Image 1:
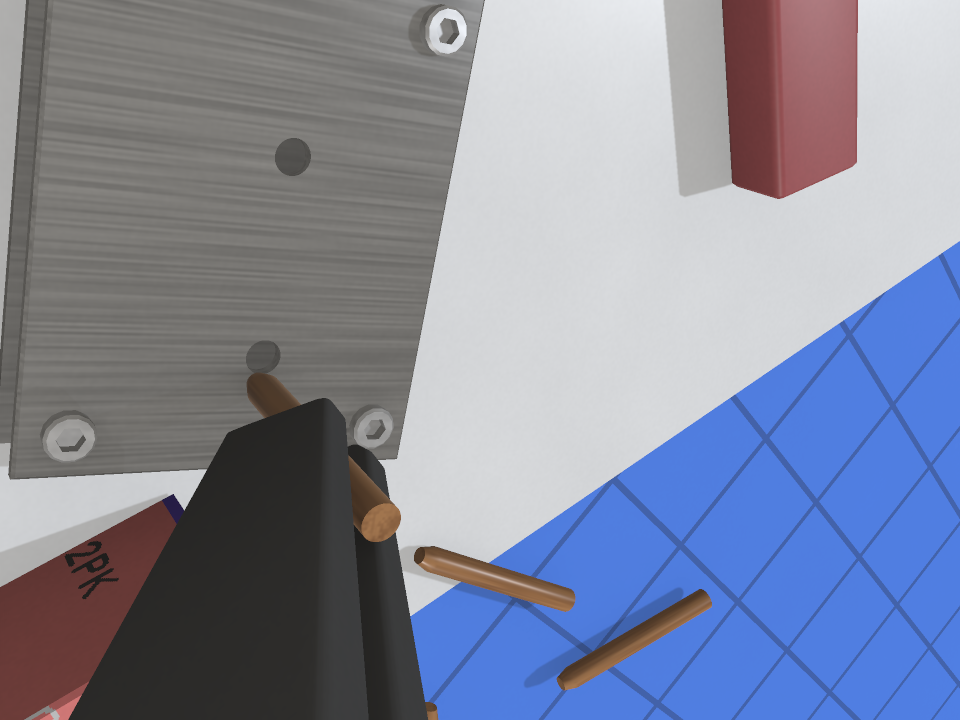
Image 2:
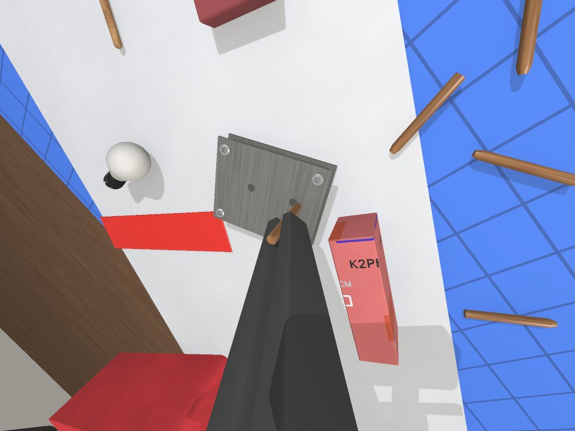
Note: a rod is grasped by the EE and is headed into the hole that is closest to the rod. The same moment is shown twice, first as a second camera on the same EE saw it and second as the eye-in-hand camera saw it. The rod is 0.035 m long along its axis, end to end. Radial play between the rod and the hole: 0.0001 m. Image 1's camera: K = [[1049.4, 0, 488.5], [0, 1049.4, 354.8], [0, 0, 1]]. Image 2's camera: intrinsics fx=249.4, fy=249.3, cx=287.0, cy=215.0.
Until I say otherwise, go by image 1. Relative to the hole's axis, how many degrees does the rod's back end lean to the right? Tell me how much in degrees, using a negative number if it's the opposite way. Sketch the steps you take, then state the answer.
Tip at (257, 382)
30 mm back along its center line: (359, 497)
If it were straight, that would be at (364, 492)
The difference has a component of 5.3 px to the left
At about 9.59 px/mm, that's 5.3 / 9.59 = 0.6 mm
Its back end leans asin(0.6 / 30) = 1° that way, so its tip points to the right
So: -1

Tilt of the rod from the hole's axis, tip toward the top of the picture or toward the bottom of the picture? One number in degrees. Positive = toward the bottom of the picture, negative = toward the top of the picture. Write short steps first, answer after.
Tip at (257, 382)
30 mm back along its center line: (359, 497)
If it were straight, that would be at (364, 492)
The difference has a component of 4.1 px toward the bottom of the picture
At about 8.71 px/mm, that's 4.1 / 8.71 = 0.5 mm
Its back end leans asin(0.5 / 30) = 1° that way, so its tip points toward the top of the picture
So: -1

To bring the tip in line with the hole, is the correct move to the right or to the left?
Right

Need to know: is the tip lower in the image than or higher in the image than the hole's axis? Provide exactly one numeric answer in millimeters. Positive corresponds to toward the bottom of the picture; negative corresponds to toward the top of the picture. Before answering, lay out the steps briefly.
Tip at (257, 382), hole at (263, 357)
Gap along the axis ≈ 0.2 mm
Pushed straight in, it lands at (256, 382)
Its miss has a component of 22.8 px toward the bottom of the picture
Scale that way ≈ 7.54 px/mm
Offset = 22.8 / 7.54 = 3.0 mm
So: 3.0

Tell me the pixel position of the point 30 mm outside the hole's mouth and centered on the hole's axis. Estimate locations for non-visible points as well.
(372, 461)

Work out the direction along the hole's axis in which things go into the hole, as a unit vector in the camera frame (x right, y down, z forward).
[-0.53, -0.34, 0.78]

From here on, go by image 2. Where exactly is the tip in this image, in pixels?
(298, 205)

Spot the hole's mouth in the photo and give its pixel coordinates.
(293, 202)

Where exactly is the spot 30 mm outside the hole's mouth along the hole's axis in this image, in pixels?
(268, 228)

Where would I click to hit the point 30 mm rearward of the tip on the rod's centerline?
(276, 233)

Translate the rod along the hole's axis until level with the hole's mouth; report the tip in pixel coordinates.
(298, 205)
